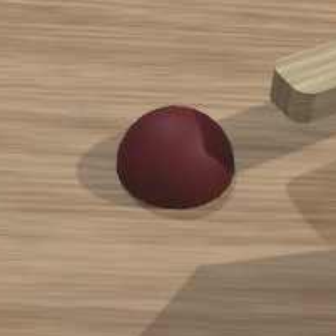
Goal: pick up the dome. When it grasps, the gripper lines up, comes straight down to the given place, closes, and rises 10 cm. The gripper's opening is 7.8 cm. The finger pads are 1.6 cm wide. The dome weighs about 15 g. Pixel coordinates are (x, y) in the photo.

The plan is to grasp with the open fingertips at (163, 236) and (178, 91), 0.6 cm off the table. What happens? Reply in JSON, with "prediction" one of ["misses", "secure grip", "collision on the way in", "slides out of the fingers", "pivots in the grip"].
{"prediction": "secure grip"}
